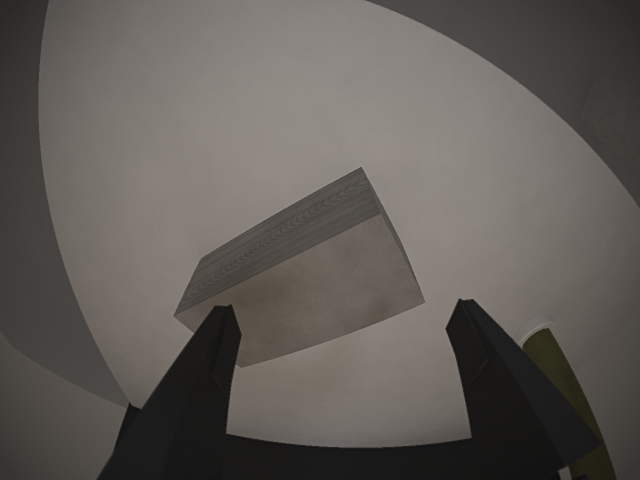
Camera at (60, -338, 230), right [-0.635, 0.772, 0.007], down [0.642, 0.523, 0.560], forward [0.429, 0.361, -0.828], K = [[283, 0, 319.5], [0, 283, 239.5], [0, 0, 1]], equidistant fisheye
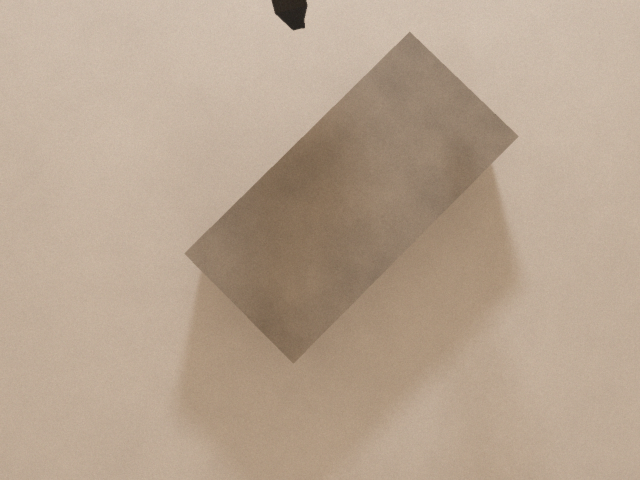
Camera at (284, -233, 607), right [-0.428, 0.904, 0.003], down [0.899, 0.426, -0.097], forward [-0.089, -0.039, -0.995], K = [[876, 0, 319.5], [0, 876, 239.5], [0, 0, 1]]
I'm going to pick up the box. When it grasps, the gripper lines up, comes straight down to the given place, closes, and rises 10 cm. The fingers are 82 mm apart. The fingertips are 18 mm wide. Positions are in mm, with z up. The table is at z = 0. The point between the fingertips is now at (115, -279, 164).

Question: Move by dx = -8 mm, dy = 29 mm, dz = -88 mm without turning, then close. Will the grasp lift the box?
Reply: No

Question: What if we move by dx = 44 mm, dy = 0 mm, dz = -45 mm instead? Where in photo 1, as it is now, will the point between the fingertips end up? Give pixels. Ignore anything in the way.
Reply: (287, 298)

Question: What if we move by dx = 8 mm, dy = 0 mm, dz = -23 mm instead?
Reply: (332, 289)

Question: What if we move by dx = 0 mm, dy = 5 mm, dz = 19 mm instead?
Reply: (362, 370)

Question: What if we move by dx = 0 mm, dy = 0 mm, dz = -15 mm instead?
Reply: (345, 291)

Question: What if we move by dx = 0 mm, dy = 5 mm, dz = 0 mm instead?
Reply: (358, 326)

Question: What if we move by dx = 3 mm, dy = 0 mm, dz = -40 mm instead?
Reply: (337, 258)

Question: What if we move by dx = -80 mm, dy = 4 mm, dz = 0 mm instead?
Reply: (533, 173)

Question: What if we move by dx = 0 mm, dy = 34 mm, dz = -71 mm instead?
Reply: (379, 252)
